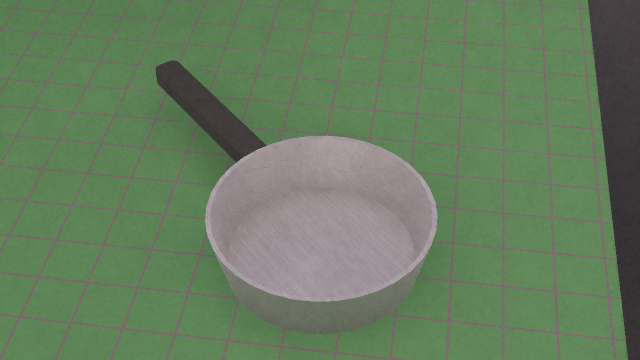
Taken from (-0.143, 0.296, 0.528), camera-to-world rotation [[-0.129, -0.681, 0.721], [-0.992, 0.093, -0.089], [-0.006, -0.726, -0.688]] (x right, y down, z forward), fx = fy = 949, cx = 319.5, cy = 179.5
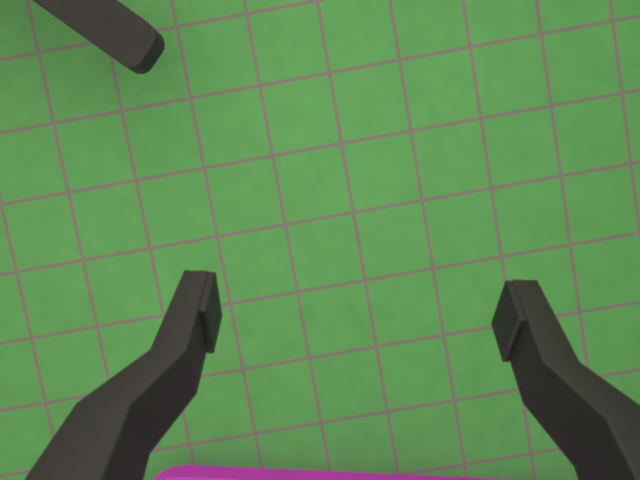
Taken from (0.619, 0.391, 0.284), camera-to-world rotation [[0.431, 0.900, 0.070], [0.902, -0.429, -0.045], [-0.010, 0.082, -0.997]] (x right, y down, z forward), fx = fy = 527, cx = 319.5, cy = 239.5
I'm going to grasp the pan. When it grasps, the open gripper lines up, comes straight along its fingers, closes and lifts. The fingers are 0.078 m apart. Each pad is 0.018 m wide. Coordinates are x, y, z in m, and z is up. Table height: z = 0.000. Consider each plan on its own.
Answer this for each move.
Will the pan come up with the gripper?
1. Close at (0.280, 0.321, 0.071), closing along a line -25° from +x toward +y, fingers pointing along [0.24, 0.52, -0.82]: No.
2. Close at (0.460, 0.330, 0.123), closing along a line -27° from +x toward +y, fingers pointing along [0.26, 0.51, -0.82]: No.
